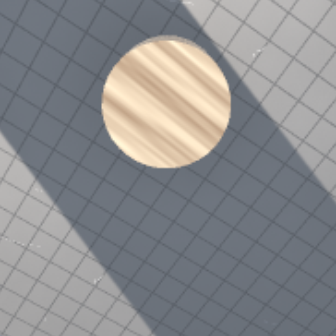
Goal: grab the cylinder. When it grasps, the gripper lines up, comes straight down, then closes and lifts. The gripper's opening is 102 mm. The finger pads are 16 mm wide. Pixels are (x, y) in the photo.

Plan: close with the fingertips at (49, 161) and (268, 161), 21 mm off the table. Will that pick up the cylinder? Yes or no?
No
